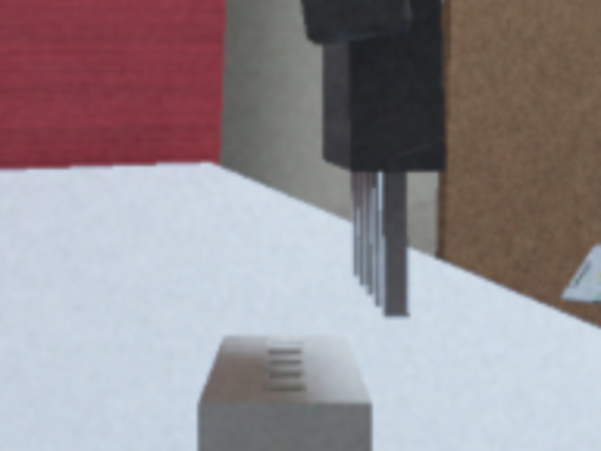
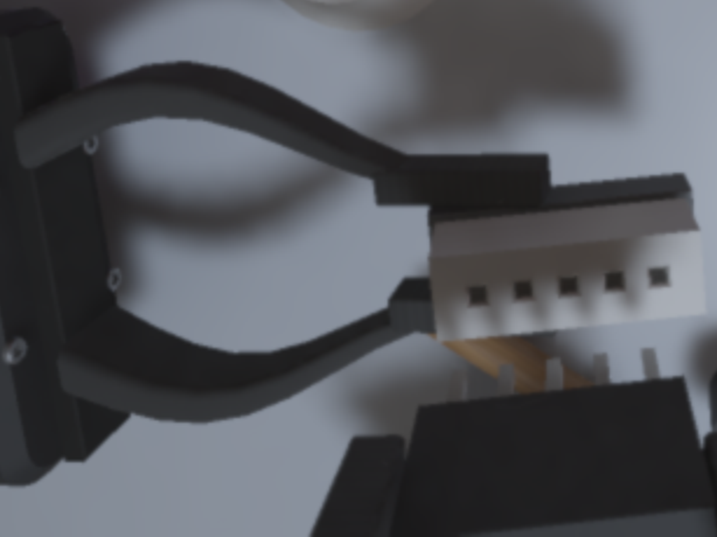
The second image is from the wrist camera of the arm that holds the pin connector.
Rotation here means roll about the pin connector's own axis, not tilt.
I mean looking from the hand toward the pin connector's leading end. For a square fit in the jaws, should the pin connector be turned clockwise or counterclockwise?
clockwise

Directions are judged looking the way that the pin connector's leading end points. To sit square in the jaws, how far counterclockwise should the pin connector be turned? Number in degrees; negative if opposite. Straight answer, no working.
-7

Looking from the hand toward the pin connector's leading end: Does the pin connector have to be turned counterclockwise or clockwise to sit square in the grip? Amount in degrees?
7° clockwise

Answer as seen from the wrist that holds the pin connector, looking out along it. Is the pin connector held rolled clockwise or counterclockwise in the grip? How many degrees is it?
7° counterclockwise
